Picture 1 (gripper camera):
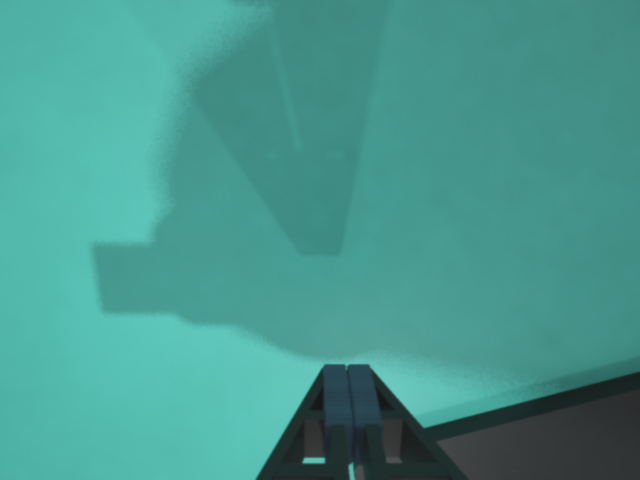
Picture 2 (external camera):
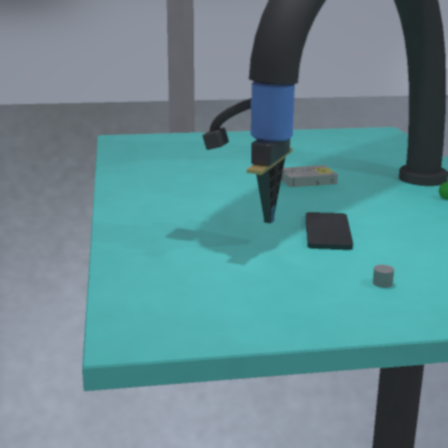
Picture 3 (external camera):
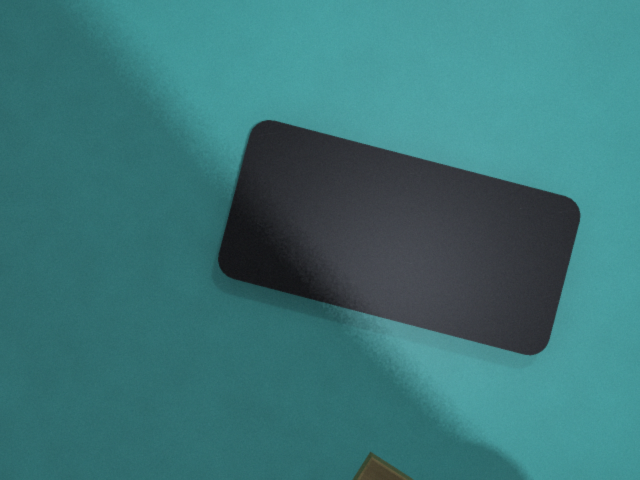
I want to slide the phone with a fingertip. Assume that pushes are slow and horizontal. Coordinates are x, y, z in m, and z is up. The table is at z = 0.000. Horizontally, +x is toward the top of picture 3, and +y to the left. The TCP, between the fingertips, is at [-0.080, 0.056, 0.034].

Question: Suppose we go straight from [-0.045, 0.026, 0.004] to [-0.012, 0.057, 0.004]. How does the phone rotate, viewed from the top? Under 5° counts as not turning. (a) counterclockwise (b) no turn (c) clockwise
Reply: a
